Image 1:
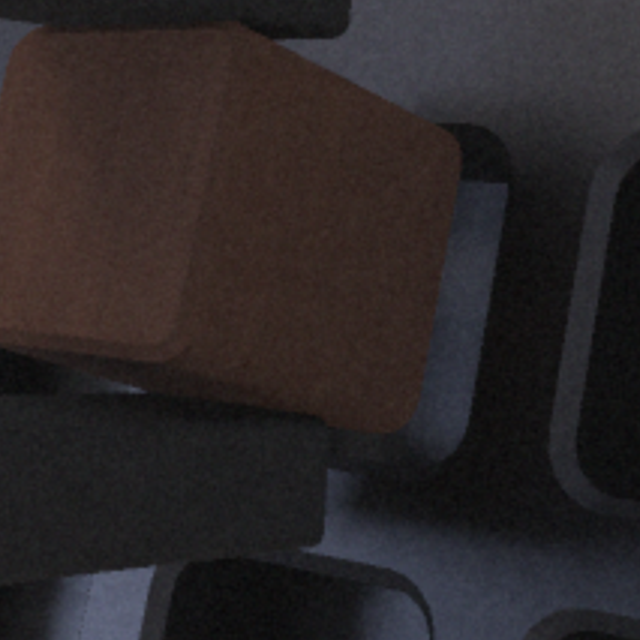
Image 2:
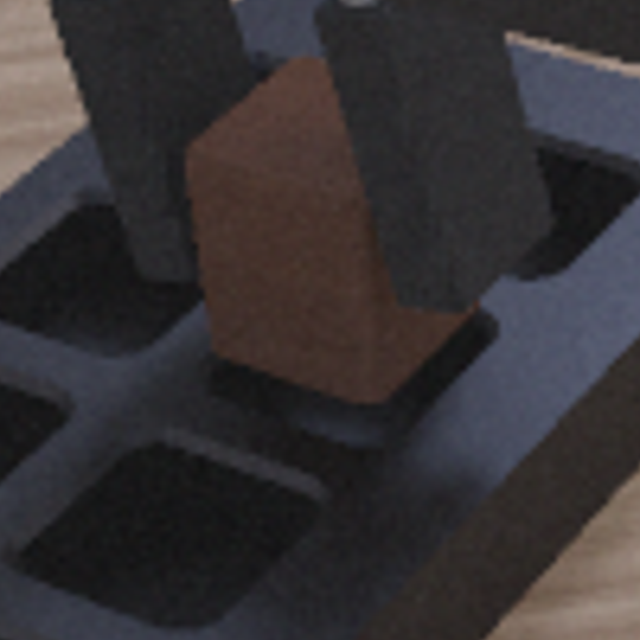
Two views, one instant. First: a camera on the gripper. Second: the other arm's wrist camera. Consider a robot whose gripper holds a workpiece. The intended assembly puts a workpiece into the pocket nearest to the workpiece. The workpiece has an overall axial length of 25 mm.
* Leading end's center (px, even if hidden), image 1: (322, 273)
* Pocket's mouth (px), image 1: (344, 291)
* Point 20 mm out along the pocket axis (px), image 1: (162, 220)
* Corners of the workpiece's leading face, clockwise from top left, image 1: (244, 138), (462, 143), (411, 426), (192, 395)
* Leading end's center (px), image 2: (347, 329)
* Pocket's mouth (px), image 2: (347, 351)
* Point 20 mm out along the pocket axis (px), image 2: (329, 188)
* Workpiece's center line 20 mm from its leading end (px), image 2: (329, 164)
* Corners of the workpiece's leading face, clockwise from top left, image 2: (213, 354), (322, 254), (479, 305), (374, 409)
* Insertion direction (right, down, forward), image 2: [0.06, 0.76, 0.65]
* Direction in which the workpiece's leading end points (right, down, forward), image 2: [0.06, 0.76, 0.65]
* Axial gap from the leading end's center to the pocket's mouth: 0.32 cm
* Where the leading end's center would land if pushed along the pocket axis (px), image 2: (350, 354)
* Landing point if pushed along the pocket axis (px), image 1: (349, 284)
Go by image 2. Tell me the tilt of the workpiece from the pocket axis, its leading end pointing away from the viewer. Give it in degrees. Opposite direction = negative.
0.0
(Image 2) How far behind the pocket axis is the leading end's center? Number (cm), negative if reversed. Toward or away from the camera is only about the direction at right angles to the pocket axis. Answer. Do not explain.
-0.06
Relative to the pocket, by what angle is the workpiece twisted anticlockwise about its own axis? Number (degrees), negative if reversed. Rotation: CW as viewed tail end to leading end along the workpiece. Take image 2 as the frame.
0.0
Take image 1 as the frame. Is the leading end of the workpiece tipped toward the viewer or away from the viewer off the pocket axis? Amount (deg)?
0.0 degrees
